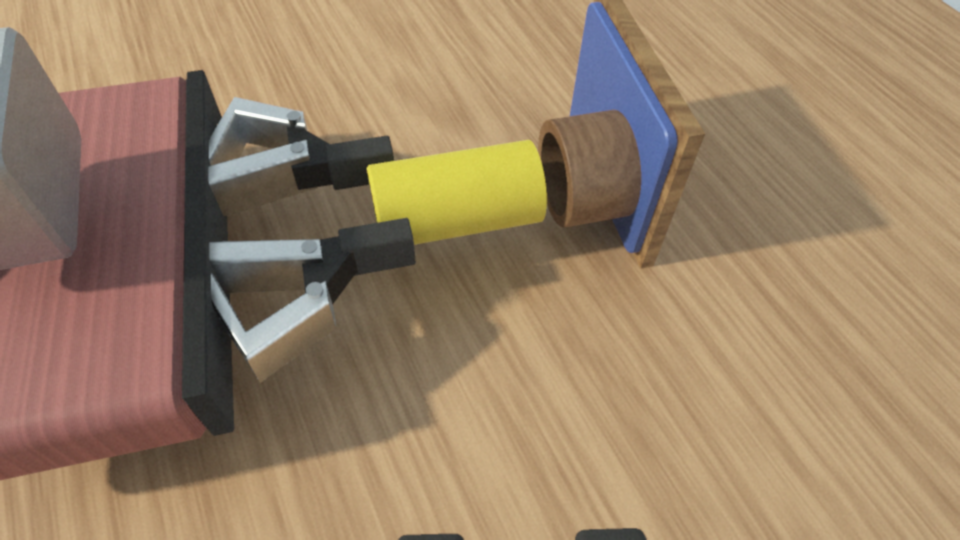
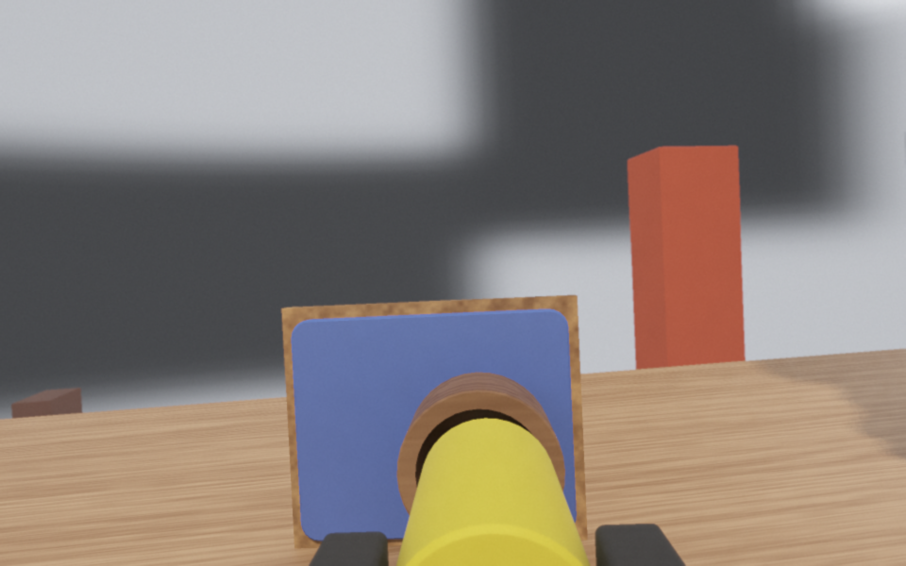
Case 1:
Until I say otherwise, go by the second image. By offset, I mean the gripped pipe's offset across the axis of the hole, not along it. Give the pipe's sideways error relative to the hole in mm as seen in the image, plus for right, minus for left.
+1.5 mm
